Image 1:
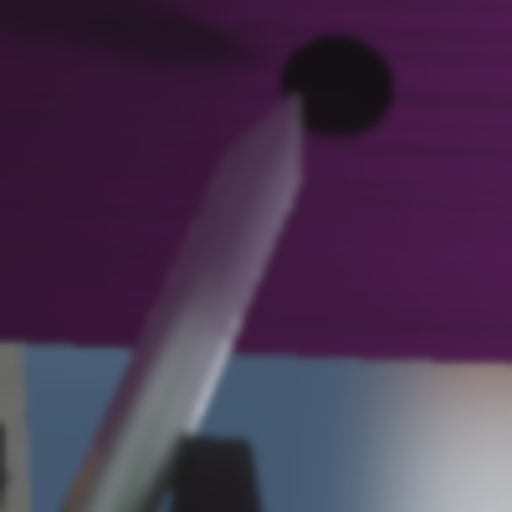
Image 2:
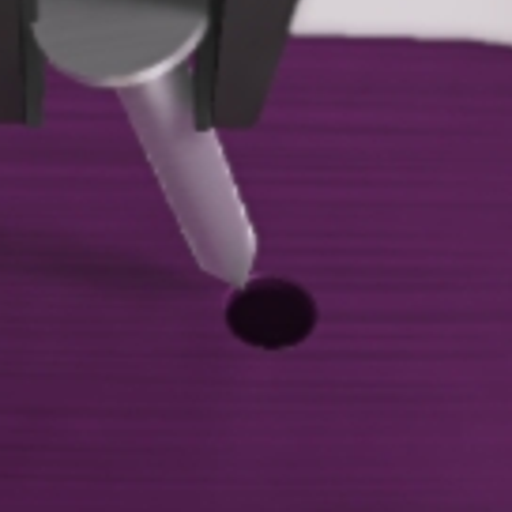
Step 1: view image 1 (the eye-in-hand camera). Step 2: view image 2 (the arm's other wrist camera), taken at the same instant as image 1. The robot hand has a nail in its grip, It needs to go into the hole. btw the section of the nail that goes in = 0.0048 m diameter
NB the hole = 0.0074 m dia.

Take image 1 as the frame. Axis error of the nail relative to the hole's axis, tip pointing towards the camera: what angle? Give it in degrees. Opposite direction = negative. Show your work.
Tip at [294, 97]
30 mm back along its center line: [142, 437]
If it were straight, that would be at [283, 361]
The difference has a component of 99.6 px further from the camera
At about 15.43 px/mm, that's 99.6 / 15.43 = 6.5 mm
Its tail end leans asin(6.5 / 30) = 13° that way, so its tip points nearer to the camera
Final answer: 13
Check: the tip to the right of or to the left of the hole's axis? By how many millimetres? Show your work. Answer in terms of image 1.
Tip at [294, 97], hole at [334, 88]
Gap along the axis ≈ 2.8 mm
Pushed straight in, it lands at [295, 78]
Its miss has a component of 39.2 px to the left
Scale that way ≈ 15.18 px/mm
Offset = 39.2 / 15.18 = 2.6 mm
Final answer: 2.6 mm left
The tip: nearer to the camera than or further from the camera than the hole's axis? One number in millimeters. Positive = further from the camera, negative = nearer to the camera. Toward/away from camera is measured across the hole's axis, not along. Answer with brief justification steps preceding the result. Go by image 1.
Image 1: tip at [294, 97], hole at [334, 88]
Image 2: tip at [240, 284], hole at [269, 310]
Let g be the gap along the axis, d the offset away from image 1's camera, and s the offset to the right in image 1
s ≈ -2.6 mm
In image 1 it looks 0.6 mm out along the axis: 0.45 g + 0.89 d + 0.02 s = 0.6
In image 2 it looks 1.7 mm out along the axis: 0.59 g - 0.79 d + 0.15 s = 1.7
Solving: g = 2.7 mm, d = -0.6 mm
Final answer: -0.6
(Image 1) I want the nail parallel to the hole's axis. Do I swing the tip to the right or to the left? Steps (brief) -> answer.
Tip at [294, 97]
30 mm back along its center line: [142, 437]
If it were straight, that would be at [283, 361]
The difference has a component of 143.3 px to the left
At about 19.02 px/mm, that's 143.3 / 19.02 = 7.5 mm
Its tail end leans asin(7.5 / 30) = 14° that way, so its tip points to the right
Final answer: left
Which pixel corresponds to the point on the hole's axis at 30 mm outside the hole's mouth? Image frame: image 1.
[333, 342]
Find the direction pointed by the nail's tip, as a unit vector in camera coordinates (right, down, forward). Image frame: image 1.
[0.25, -0.61, 0.75]
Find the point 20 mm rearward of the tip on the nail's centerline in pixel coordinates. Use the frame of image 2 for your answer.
[192, 171]
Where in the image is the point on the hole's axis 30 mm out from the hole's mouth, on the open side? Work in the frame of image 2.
[309, 48]
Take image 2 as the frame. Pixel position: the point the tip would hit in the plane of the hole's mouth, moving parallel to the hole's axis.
[238, 304]
